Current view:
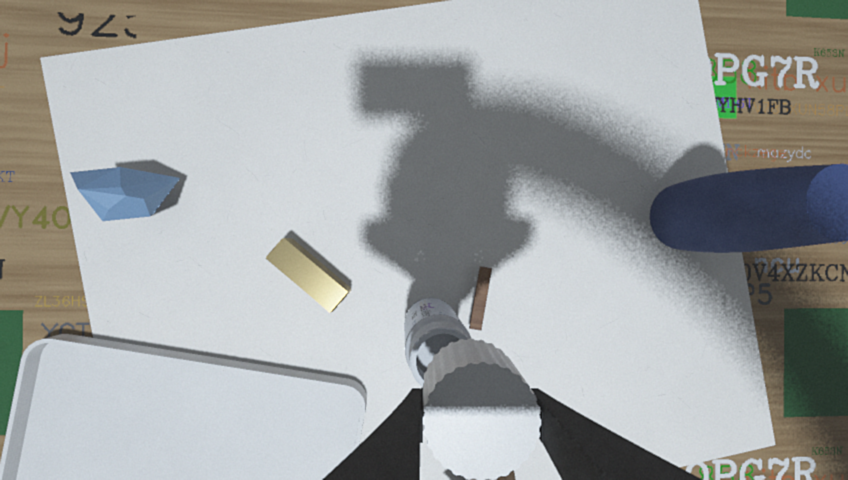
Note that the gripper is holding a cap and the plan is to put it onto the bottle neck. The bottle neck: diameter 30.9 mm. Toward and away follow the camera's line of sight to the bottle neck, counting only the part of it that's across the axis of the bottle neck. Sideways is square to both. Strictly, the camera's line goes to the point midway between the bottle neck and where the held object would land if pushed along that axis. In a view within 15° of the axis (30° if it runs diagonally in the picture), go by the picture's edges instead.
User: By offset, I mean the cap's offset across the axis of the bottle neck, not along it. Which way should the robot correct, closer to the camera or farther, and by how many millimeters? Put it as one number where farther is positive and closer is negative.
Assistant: -3 mm

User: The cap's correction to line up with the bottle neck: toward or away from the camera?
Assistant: Toward

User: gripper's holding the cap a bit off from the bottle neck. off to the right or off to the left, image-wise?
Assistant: to the right

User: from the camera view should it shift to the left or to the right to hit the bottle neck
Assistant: to the left

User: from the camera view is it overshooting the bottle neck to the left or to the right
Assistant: to the right

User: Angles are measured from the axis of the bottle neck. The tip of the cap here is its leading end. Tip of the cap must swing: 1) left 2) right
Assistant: 1

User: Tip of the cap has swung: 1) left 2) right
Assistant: 2

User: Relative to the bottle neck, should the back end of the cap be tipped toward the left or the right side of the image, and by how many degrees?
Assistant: Toward the right side, 3.4 degrees
